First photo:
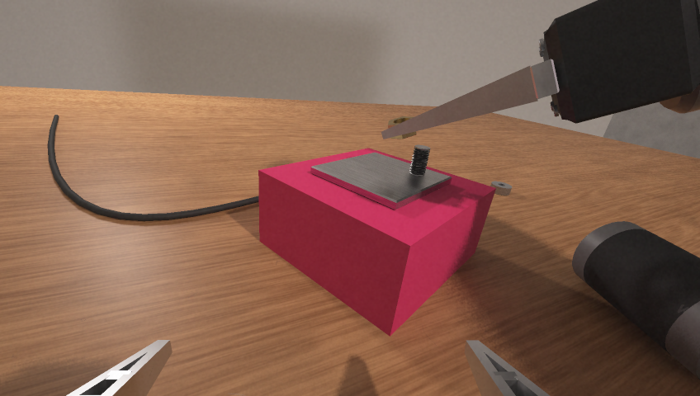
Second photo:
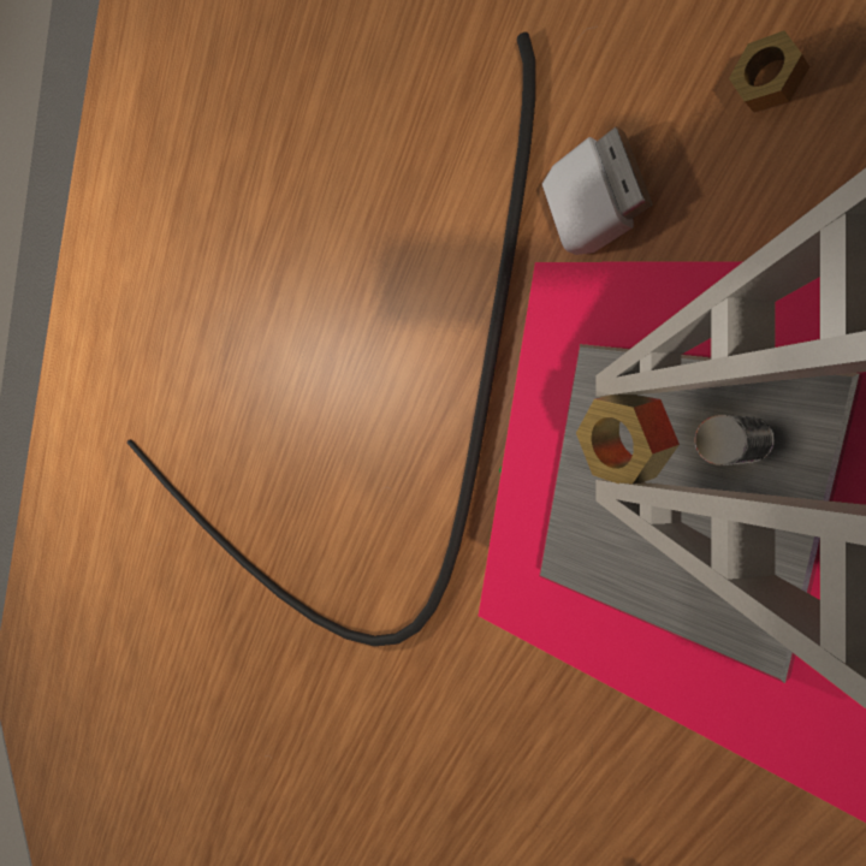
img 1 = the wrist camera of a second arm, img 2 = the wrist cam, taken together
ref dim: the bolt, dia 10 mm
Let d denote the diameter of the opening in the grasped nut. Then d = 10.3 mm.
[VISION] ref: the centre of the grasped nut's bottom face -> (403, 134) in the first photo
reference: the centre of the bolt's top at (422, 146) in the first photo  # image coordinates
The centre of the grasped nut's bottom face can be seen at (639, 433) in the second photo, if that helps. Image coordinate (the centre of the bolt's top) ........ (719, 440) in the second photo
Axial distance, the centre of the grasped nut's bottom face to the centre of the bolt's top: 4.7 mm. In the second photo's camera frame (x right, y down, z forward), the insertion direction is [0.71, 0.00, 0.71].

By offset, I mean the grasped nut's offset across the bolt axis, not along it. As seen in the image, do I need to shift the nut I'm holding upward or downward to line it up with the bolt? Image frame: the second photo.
downward

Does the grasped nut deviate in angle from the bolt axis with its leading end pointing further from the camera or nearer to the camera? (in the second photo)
Nearer

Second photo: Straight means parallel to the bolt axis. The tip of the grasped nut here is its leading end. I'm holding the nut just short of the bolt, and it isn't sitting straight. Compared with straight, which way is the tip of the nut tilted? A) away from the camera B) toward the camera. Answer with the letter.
B

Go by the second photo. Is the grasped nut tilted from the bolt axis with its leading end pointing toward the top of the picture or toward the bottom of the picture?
Up

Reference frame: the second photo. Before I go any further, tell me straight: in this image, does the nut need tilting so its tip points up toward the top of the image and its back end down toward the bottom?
No

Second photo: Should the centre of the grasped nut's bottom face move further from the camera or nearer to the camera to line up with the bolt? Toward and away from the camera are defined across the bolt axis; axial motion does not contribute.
Nearer

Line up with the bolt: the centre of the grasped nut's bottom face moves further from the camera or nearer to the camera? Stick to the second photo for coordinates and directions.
Nearer
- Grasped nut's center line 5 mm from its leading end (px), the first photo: (402, 126)
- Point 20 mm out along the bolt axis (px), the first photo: (429, 112)
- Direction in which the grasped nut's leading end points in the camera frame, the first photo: [0.20, 0.86, 0.47]
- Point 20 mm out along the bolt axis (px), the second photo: (675, 440)
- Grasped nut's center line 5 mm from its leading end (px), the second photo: (623, 439)
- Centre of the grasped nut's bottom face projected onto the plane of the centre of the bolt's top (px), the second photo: (650, 433)
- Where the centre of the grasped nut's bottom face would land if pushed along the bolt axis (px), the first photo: (401, 141)

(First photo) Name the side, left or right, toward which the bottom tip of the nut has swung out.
right

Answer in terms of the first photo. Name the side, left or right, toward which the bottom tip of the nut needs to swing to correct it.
left

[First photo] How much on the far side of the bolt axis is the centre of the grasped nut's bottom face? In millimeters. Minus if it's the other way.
5

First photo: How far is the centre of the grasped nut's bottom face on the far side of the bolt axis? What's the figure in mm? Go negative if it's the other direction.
5
